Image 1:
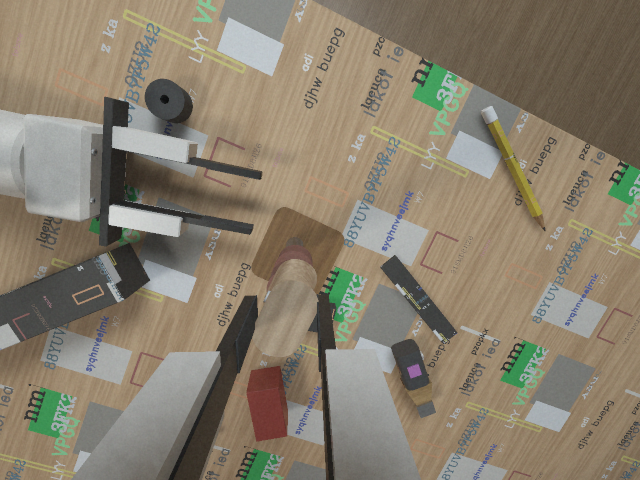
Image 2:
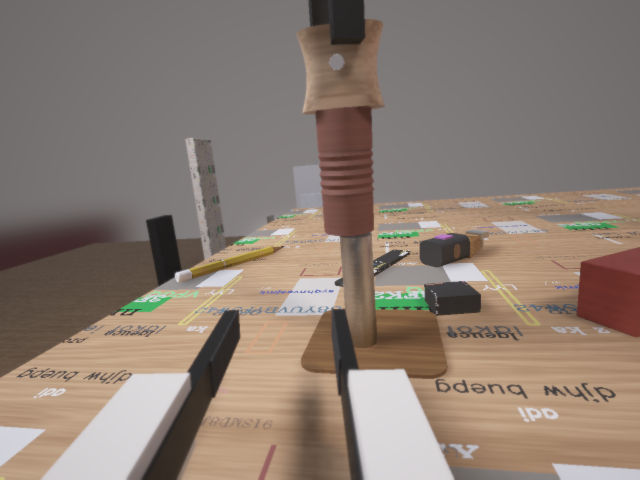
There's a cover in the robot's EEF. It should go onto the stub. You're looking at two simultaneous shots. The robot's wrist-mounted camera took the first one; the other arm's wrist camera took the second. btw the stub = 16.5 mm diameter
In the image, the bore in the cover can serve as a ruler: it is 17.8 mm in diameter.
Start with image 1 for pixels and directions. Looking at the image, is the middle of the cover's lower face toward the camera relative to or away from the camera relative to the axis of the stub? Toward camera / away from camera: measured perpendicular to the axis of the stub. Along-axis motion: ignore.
toward
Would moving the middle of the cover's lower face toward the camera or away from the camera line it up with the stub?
away
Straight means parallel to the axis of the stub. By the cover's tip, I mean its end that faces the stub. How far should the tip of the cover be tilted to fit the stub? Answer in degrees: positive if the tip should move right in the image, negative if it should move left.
-3°
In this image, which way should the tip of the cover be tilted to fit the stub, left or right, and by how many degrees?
Left, 3 degrees
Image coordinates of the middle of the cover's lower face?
(295, 261)
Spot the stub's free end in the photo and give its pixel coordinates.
(294, 264)
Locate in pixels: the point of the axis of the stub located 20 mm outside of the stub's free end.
(294, 273)
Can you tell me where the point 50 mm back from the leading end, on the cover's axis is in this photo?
(290, 286)
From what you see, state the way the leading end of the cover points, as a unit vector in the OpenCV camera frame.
[-0.02, -0.20, 0.98]
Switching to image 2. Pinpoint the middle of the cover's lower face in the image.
(349, 230)
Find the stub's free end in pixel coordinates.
(355, 234)
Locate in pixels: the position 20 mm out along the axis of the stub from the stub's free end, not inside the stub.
(353, 195)
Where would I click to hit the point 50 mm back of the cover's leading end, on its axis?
(344, 127)
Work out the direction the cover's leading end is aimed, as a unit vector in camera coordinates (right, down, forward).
[0.07, 0.96, 0.26]
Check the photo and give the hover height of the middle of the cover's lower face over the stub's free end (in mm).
2.7 mm
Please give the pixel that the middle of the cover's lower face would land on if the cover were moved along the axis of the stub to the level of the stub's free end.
(349, 235)
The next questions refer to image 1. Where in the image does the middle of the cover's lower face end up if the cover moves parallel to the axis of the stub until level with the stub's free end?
(295, 260)
